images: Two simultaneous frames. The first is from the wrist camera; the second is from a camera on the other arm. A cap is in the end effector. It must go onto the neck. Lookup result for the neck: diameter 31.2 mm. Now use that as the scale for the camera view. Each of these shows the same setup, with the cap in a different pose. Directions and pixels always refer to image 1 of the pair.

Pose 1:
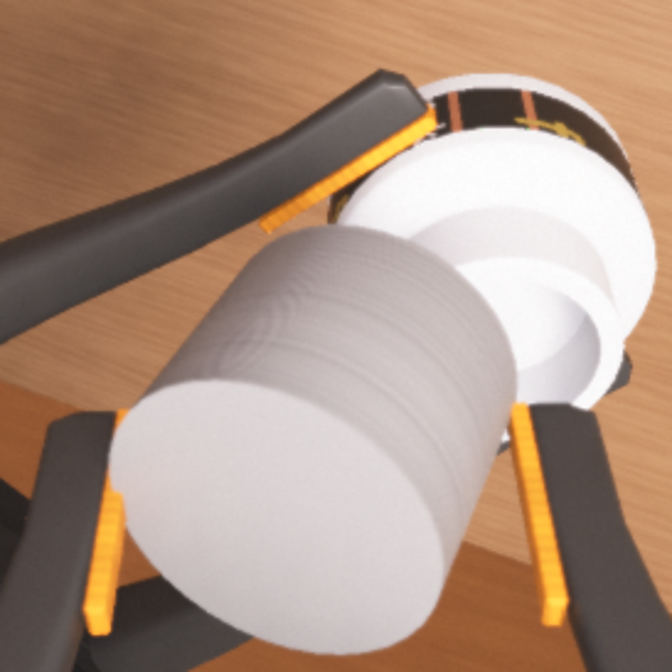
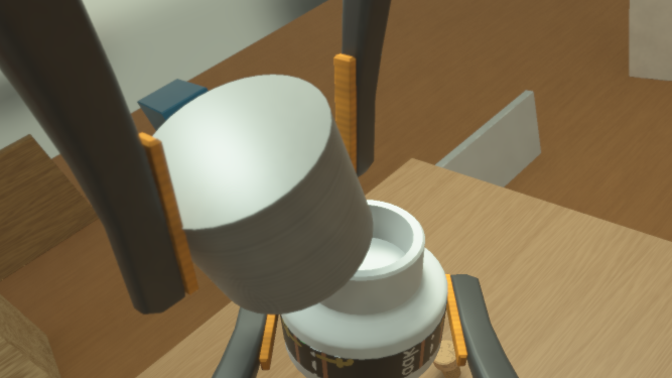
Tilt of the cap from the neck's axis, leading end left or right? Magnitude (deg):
right, 20 deg

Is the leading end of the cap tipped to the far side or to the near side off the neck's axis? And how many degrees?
far side, 5 deg

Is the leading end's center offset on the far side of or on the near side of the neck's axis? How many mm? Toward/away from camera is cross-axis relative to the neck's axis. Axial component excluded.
near side, 8 mm
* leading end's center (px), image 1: (368, 356)
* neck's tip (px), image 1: (500, 358)
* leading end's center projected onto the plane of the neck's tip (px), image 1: (368, 319)
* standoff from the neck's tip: 7 mm

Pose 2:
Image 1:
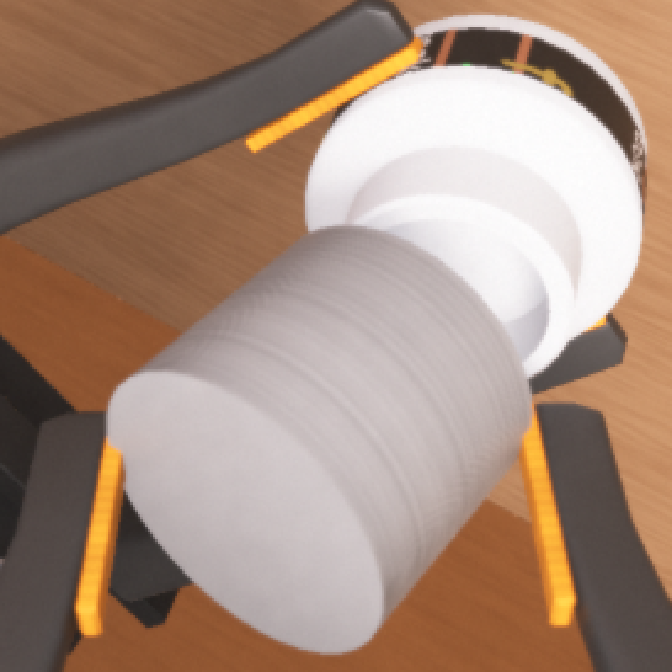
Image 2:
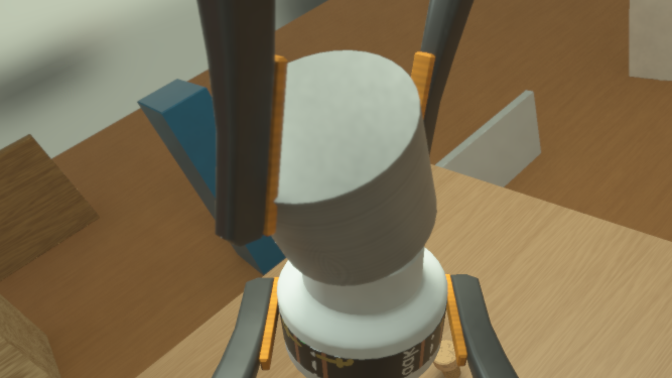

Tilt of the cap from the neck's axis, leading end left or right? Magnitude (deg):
right, 21 deg

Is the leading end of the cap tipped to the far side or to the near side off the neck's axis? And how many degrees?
near side, 5 deg

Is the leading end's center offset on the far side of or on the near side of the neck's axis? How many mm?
far side, 2 mm
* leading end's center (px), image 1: (396, 358)
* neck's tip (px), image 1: (446, 303)
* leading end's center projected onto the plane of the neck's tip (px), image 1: (412, 308)
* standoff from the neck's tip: 10 mm

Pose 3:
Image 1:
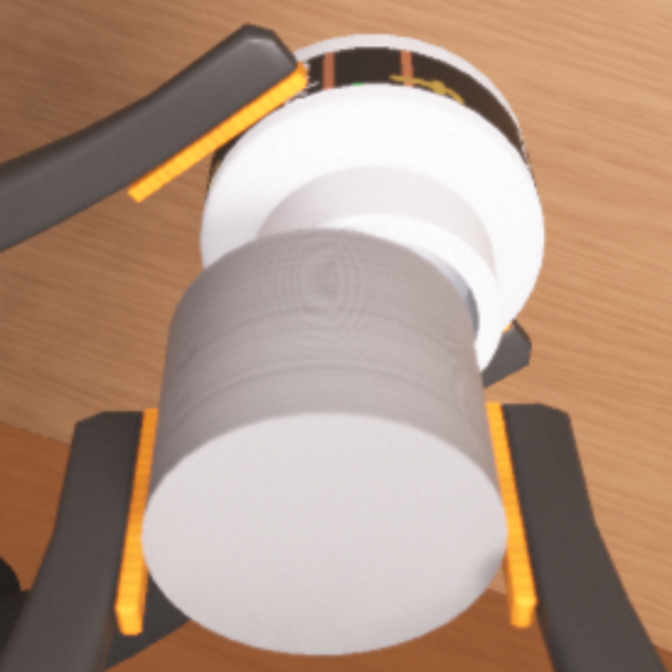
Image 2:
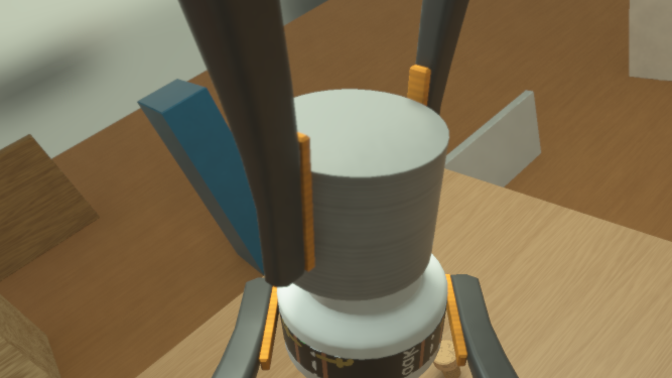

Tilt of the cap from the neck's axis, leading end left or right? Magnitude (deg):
left, 1 deg

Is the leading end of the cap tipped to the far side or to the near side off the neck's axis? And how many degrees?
near side, 2 deg

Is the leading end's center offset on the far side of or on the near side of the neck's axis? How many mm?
far side, 2 mm
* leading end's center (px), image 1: (321, 351)
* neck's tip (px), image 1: (374, 326)
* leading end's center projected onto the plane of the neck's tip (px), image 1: (321, 339)
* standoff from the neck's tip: 2 mm

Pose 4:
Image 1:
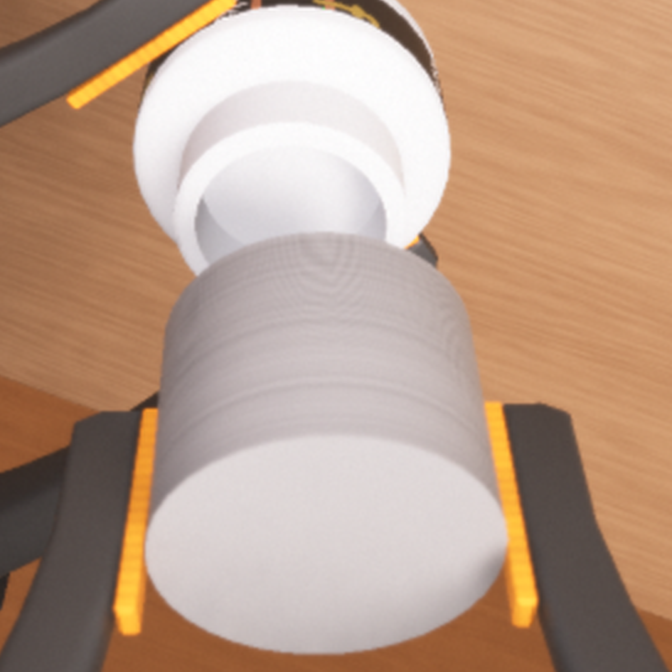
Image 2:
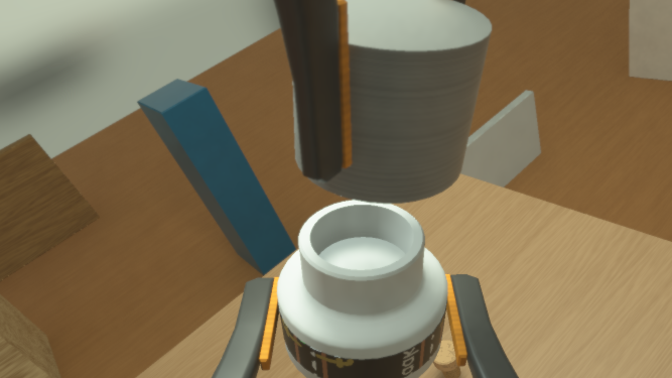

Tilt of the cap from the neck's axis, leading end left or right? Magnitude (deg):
left, 1 deg

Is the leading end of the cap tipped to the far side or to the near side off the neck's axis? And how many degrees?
near side, 4 deg

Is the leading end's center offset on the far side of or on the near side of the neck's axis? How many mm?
far side, 3 mm
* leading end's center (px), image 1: (318, 349)
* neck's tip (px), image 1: (291, 228)
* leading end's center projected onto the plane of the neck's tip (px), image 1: (316, 244)
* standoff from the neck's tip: 22 mm
